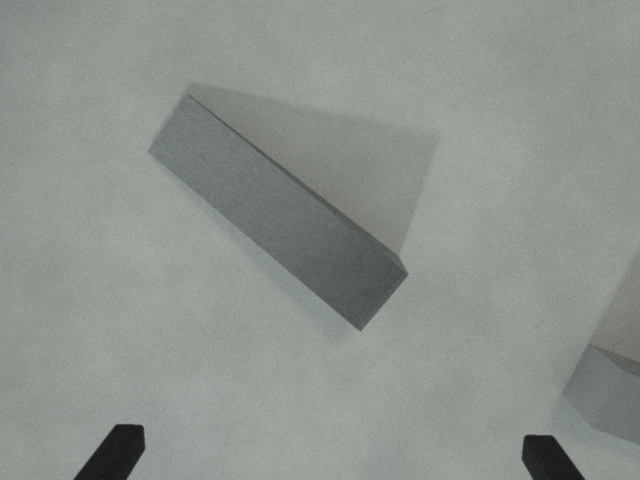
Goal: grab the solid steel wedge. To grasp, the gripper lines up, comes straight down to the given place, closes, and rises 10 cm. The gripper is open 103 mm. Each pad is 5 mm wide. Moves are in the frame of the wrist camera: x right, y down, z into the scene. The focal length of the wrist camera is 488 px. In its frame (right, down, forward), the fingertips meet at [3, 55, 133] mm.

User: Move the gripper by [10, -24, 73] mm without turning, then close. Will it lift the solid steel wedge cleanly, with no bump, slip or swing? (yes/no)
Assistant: no

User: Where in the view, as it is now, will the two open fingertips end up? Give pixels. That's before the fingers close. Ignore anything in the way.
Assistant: [230, 312] and [473, 317]

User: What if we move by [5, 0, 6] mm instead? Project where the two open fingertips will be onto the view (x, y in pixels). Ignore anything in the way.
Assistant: [168, 428] and [528, 438]

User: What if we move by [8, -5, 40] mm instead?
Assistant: [206, 378] and [495, 385]

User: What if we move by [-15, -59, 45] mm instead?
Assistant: [148, 227] and [428, 231]

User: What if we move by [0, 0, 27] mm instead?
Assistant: [174, 405] and [487, 413]

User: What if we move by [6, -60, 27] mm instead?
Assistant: [192, 223] and [505, 227]

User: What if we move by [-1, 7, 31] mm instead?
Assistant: [173, 422] and [479, 429]
